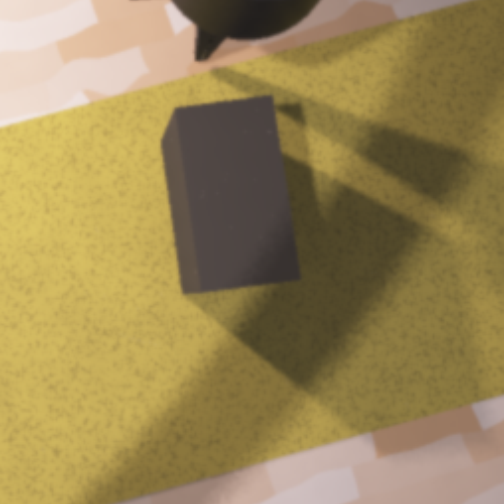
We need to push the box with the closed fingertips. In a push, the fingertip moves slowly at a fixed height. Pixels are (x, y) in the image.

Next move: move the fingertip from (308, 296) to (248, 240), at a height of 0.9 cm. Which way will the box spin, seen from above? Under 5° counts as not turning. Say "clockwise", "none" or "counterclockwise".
clockwise
